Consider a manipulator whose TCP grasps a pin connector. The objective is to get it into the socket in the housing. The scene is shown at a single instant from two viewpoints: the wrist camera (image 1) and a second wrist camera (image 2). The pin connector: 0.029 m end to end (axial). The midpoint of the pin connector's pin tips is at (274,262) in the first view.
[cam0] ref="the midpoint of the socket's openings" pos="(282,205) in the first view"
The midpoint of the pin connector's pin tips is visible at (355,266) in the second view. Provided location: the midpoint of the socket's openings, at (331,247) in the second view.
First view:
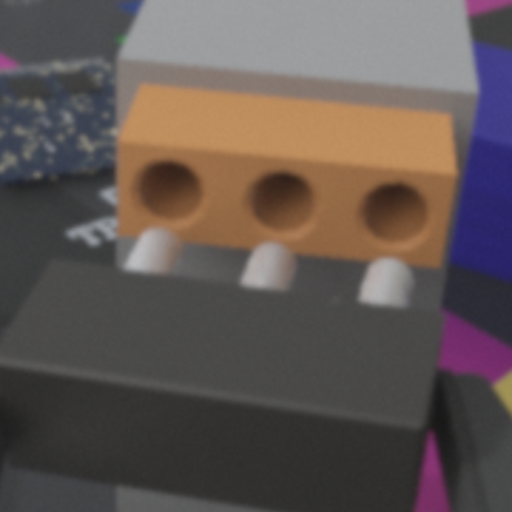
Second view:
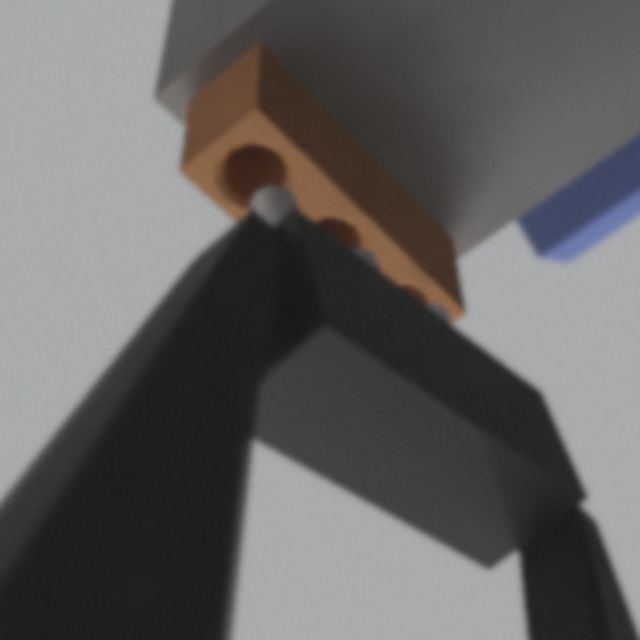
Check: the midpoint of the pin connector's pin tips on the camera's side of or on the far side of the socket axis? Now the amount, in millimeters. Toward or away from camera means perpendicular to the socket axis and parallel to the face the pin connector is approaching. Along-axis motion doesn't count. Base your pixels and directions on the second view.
Camera's side, 1.9 mm
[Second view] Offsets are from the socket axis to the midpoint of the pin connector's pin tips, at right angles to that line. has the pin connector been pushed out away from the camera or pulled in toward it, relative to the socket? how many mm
pulled in toward the camera, 1.9 mm
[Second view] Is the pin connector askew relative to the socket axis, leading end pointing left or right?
Left
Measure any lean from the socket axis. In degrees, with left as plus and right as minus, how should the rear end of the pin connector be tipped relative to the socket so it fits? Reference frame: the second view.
+9°
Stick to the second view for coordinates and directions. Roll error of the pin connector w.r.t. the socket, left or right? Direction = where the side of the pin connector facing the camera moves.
Left
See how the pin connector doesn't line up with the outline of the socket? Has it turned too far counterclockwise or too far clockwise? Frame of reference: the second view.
counterclockwise
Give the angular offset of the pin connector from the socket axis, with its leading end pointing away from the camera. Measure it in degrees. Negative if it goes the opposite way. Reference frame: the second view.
-3
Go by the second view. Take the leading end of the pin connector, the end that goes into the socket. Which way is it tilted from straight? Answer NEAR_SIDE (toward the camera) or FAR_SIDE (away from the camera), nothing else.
NEAR_SIDE
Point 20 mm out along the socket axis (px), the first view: (267,305)
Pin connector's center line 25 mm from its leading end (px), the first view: (212,420)
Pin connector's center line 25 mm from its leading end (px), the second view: (408,433)
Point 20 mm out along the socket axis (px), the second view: (335,363)
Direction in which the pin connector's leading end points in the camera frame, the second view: [-0.25, -0.67, 0.70]
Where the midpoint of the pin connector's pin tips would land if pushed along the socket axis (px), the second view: (353,231)
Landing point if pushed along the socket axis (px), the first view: (278,232)
